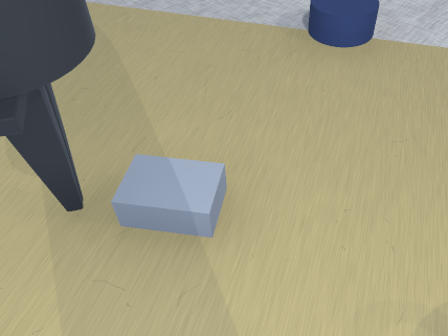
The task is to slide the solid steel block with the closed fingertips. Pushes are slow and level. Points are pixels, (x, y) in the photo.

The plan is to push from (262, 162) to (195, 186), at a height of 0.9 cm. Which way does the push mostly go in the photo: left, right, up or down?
left

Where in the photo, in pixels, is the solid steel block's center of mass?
(172, 194)

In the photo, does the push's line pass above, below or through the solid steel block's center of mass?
Through it

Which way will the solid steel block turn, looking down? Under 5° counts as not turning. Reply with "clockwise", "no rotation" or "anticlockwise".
no rotation
